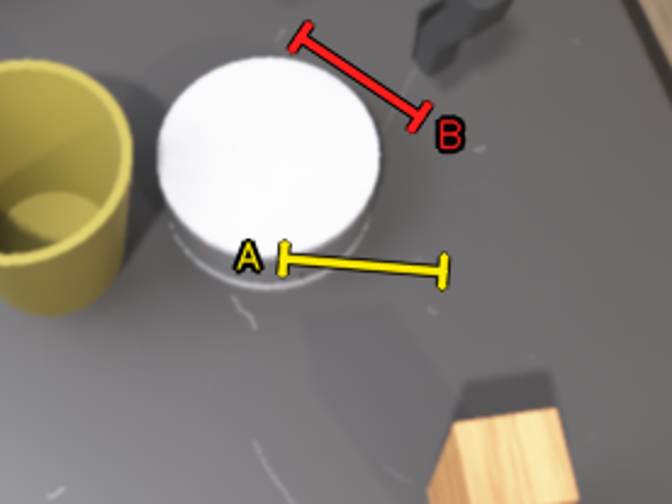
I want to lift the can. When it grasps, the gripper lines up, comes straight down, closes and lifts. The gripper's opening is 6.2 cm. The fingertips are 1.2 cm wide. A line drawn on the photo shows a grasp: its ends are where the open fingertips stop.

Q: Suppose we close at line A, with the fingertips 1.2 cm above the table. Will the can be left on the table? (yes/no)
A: yes
